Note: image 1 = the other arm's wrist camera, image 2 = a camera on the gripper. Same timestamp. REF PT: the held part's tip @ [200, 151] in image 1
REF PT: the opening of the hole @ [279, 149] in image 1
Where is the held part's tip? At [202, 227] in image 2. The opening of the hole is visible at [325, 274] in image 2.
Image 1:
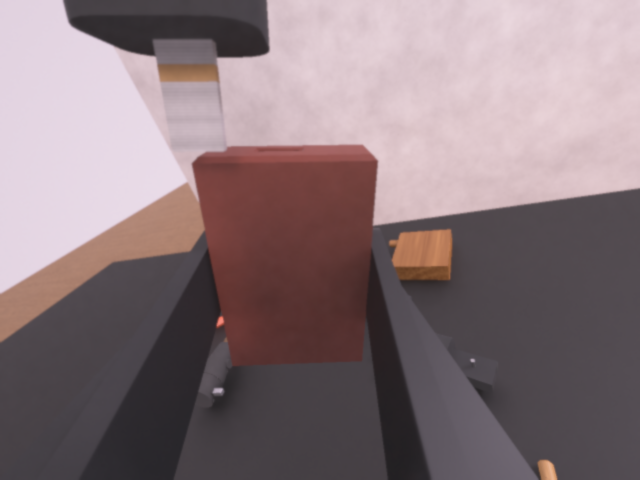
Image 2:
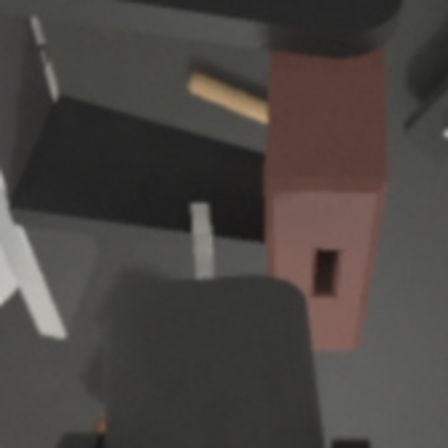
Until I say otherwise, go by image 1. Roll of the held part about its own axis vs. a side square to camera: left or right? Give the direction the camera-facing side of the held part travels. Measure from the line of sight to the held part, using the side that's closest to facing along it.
left

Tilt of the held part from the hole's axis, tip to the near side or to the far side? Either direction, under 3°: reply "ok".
near side

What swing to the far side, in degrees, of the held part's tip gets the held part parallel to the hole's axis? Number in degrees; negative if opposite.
7

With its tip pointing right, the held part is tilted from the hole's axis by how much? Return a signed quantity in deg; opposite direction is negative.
-2

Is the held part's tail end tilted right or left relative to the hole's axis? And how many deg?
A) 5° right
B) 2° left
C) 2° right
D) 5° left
C

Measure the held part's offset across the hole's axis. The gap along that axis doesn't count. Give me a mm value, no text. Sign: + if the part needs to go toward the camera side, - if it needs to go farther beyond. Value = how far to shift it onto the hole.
-11.9

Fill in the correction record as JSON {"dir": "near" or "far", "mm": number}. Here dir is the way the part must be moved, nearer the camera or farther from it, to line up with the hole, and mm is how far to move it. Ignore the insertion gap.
{"dir": "far", "mm": 11.9}

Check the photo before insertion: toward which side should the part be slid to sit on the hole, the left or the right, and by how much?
The right, 14.3 mm

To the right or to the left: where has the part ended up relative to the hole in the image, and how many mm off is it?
To the left, 14.3 mm
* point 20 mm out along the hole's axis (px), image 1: [271, 36]
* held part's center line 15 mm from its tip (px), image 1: [185, 44]
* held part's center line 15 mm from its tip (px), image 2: [211, 341]
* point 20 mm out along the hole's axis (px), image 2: [324, 414]
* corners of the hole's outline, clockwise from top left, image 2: [316, 251], [339, 251], [334, 296], [313, 295]
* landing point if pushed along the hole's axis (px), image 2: [204, 210]
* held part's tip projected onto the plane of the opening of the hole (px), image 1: [202, 166]

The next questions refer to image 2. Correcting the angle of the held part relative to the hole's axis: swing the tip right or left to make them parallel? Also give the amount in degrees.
right, 7°

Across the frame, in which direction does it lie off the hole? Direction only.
left

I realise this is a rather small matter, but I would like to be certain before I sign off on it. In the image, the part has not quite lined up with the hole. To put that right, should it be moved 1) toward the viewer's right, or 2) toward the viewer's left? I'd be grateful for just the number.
1
